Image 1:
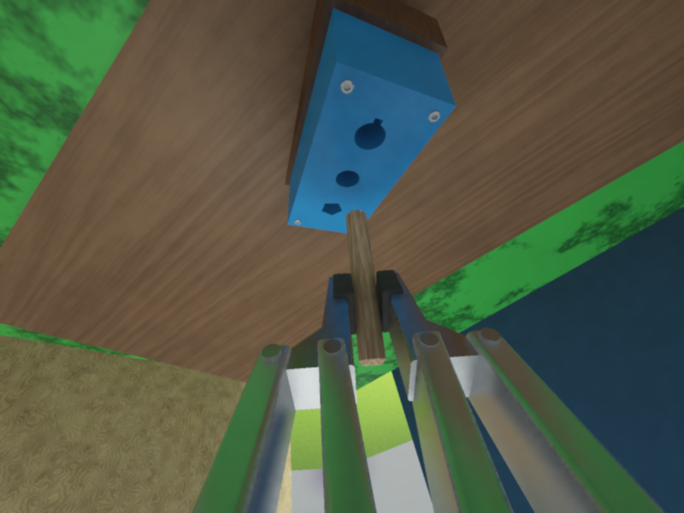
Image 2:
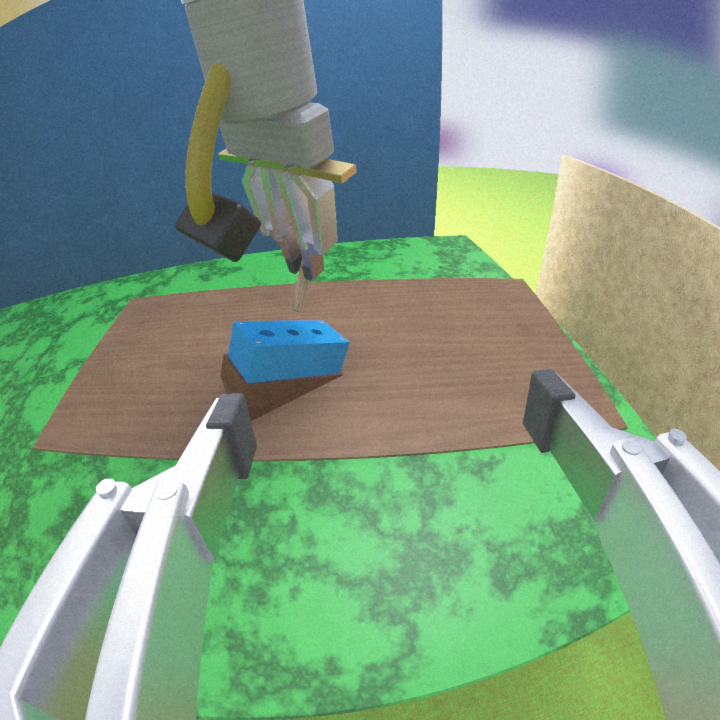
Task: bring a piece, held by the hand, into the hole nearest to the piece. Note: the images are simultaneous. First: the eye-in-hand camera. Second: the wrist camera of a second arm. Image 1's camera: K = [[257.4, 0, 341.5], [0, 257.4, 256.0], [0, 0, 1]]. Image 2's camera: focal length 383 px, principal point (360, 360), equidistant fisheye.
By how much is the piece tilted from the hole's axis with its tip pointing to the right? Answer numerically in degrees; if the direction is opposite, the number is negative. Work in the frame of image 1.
-2

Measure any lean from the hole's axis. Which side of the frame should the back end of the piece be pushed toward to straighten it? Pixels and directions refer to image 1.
Left

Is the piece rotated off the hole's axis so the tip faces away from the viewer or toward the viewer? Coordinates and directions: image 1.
away

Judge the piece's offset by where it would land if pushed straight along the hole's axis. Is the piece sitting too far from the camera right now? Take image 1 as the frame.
Yes

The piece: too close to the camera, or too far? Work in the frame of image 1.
Too far

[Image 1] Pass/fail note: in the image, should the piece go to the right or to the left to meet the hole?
To the left
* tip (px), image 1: (355, 214)
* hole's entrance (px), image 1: (347, 179)
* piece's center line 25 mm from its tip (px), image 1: (361, 263)
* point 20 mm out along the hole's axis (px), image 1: (349, 213)
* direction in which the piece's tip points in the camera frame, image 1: [-0.07, -0.89, 0.46]
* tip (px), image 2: (296, 310)
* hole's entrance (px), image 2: (293, 332)
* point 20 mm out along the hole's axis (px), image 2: (298, 311)
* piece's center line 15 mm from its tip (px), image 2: (300, 293)
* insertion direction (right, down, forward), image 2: [-0.29, 0.87, 0.41]
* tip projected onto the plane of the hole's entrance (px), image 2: (291, 331)
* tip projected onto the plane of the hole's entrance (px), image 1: (353, 180)
